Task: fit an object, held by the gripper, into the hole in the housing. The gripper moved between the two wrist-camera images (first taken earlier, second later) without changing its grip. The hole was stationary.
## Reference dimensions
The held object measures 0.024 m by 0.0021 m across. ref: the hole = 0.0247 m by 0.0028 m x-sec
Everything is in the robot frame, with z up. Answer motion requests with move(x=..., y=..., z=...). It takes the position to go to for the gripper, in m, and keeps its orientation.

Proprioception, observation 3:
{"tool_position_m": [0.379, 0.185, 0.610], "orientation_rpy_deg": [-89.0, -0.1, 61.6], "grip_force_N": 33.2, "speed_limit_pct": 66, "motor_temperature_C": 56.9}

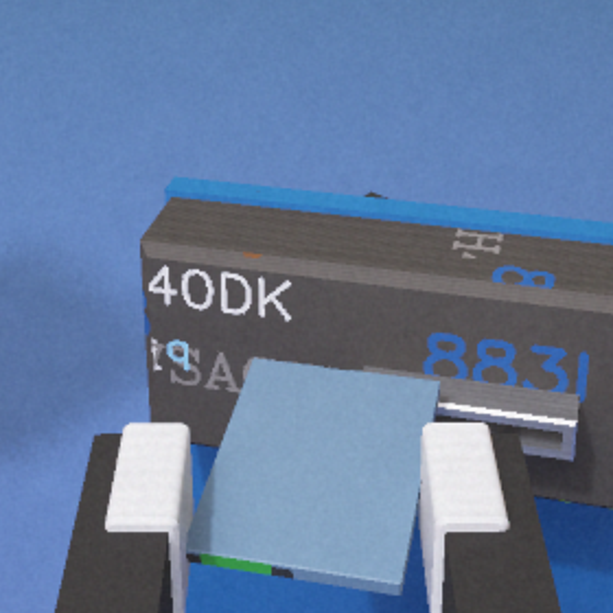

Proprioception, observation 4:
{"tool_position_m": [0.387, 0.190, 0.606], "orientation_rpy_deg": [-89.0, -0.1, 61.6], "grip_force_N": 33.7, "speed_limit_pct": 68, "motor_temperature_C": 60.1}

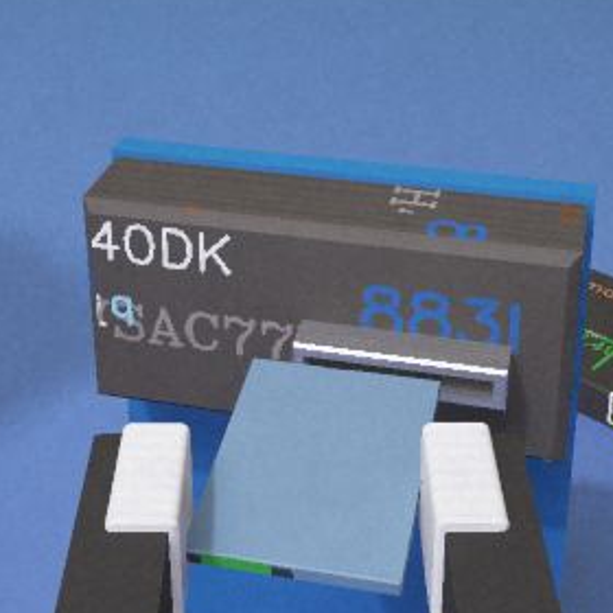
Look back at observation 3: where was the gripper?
[0.379, 0.185, 0.610]
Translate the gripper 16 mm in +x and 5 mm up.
move(x=0.403, y=0.190, z=0.611)
